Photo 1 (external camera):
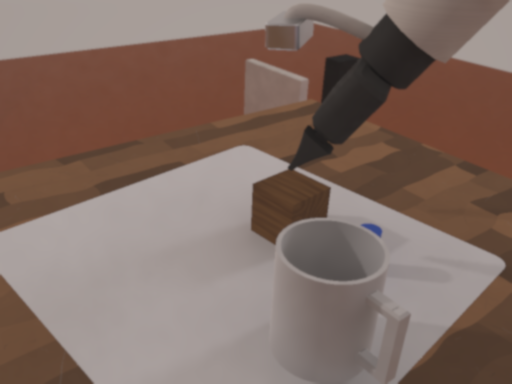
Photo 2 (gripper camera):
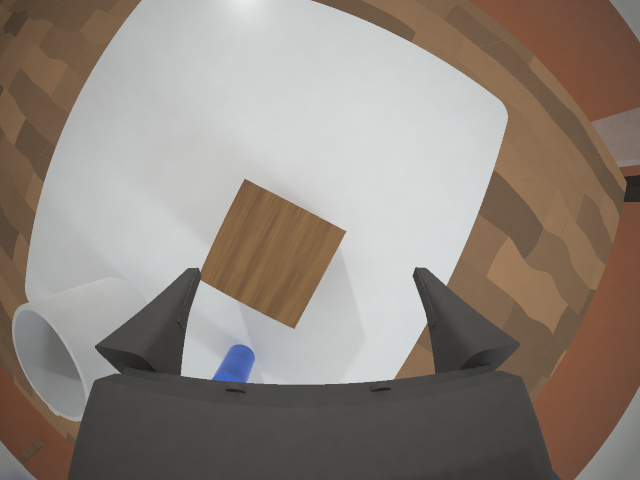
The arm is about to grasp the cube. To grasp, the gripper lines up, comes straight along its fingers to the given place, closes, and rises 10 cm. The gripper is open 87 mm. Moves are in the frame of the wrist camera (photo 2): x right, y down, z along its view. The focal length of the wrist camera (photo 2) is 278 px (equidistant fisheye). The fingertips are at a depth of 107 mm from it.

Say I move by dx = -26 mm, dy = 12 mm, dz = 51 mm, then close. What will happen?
It slips out as the fingers close.

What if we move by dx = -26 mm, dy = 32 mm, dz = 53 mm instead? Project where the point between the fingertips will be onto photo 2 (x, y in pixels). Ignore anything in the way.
(268, 315)

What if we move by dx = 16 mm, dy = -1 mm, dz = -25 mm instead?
(355, 281)

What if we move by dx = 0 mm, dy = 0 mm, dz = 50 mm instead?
(311, 262)

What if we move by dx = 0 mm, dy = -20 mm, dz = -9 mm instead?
(305, 218)

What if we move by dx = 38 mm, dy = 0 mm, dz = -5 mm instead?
(406, 273)

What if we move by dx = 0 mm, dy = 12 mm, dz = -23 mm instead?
(303, 319)

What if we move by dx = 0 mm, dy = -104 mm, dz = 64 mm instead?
(312, 103)

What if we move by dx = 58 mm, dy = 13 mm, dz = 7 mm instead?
(440, 297)
